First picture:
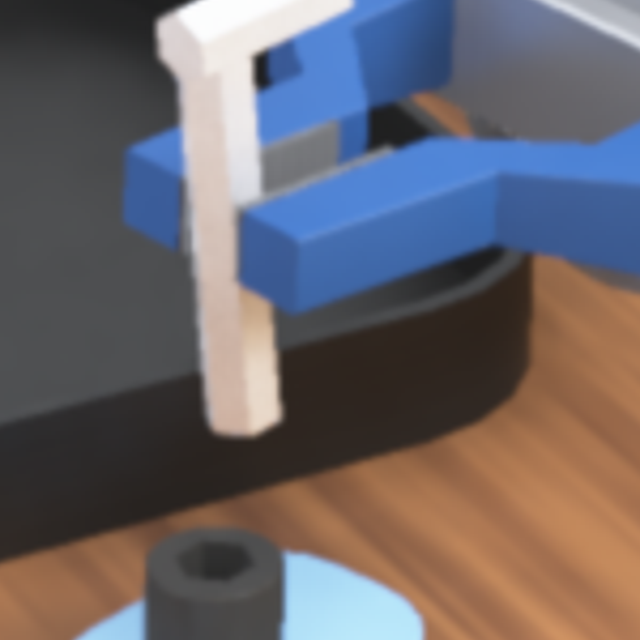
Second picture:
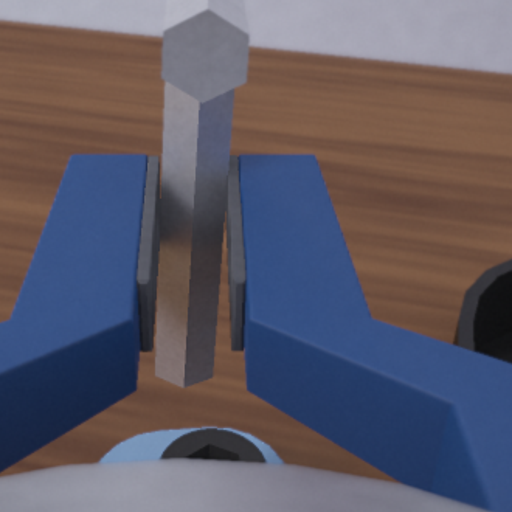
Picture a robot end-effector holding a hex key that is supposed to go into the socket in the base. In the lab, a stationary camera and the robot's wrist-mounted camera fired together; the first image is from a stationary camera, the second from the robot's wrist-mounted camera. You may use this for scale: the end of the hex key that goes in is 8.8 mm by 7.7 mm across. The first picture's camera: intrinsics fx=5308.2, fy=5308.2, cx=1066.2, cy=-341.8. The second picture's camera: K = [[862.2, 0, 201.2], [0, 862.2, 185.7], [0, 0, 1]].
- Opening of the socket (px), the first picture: (214, 560)
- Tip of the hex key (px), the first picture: (243, 419)
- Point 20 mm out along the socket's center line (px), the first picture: (216, 412)
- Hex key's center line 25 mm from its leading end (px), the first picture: (227, 231)
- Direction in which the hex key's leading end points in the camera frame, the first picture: [0.01, 0.92, 0.39]
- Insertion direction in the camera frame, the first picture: [-0.07, 0.93, 0.37]
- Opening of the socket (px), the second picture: (212, 469)
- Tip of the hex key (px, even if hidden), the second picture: (183, 368)
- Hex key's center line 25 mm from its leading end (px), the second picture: (192, 207)
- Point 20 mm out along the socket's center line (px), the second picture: (215, 370)
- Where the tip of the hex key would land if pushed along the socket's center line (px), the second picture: (184, 472)
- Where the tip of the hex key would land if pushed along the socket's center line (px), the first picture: (242, 573)
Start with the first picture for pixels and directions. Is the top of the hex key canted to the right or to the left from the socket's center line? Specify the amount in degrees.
5 degrees left
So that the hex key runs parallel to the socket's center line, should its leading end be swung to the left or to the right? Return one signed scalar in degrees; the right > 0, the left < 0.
-5
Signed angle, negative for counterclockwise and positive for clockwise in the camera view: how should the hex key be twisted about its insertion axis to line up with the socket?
-6°
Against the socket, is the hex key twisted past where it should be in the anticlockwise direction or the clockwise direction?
clockwise
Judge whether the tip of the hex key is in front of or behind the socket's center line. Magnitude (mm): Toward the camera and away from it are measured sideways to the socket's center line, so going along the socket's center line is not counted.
2.9 mm in front
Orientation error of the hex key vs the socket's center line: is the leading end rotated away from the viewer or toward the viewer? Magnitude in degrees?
1 degree away
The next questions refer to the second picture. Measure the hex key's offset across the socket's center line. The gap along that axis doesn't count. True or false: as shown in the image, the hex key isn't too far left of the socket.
False
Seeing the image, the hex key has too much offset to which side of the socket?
The left
